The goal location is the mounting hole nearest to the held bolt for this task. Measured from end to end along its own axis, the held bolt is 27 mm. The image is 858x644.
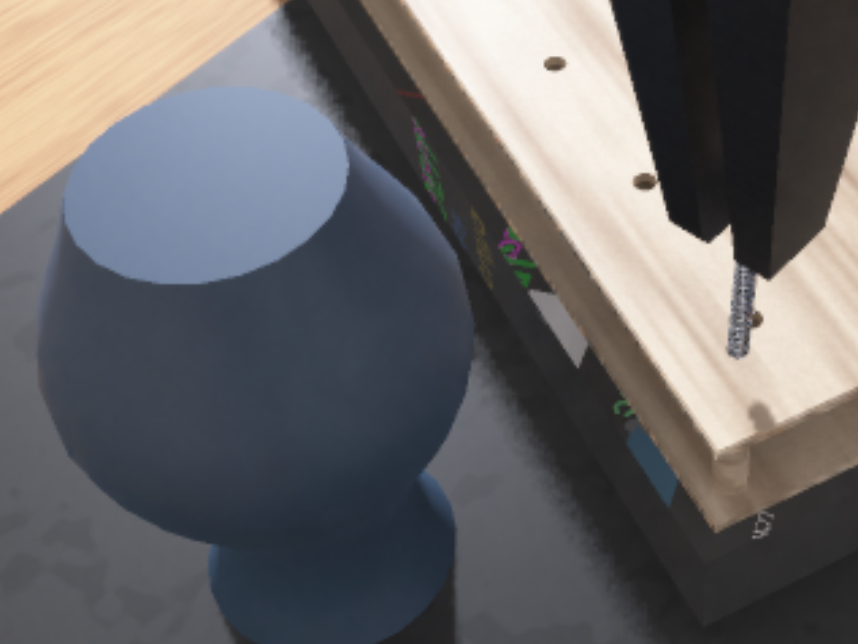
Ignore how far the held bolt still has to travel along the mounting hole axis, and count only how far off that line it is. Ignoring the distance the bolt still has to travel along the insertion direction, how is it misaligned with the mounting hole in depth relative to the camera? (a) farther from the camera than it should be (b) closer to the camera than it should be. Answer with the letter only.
b
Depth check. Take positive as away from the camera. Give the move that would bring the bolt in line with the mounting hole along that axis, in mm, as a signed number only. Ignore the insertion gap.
+9
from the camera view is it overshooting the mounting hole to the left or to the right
to the left
